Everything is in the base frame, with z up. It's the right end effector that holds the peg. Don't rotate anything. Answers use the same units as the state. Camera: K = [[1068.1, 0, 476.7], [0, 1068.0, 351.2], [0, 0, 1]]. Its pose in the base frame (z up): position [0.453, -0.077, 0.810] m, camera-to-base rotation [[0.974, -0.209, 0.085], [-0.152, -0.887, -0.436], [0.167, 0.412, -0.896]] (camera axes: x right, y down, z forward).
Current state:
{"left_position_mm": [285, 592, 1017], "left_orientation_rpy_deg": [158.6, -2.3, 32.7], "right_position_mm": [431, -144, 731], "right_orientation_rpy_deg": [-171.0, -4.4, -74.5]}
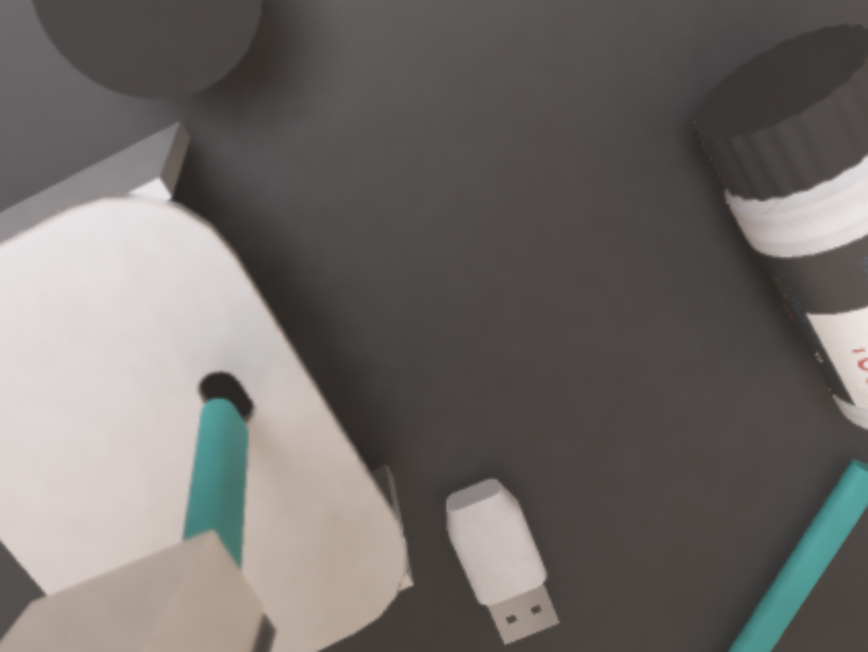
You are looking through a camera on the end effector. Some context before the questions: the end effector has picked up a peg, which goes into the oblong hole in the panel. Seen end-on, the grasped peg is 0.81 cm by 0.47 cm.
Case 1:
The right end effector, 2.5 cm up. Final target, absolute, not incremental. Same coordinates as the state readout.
[431, -144, 756]
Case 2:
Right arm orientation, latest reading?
[-171.0, -4.4, -74.5]
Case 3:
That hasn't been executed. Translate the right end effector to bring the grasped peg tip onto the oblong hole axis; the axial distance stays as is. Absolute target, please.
[431, -144, 731]
